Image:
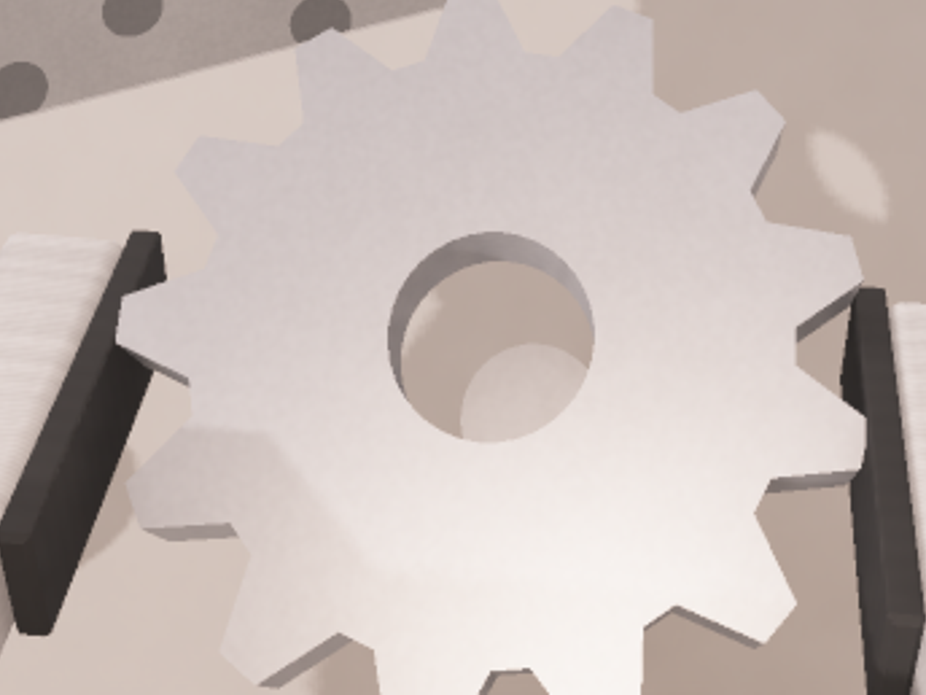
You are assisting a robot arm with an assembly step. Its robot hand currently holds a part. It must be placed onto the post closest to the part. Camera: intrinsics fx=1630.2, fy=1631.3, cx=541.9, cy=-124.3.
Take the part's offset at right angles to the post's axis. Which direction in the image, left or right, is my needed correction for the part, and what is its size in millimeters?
Right, 2.3 mm
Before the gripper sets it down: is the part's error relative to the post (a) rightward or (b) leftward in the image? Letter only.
b
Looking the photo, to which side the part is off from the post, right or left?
Left
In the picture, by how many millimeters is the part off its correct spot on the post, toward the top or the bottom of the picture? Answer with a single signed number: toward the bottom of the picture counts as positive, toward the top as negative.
-2.8 mm
